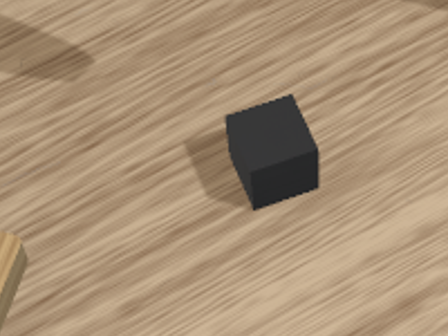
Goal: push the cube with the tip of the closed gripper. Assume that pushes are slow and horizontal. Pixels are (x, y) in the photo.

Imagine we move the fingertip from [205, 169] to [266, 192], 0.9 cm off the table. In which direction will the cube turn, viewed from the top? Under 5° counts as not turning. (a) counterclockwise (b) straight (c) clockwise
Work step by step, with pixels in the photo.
In the photo, it goes mostly right.
The center of mass is at [272, 152]. Projected to the push's height, it's at [273, 160].
The push's line passes below the center of mass.
Pushing right, below the center of mass, turns it counterclockwise.
Answer: a
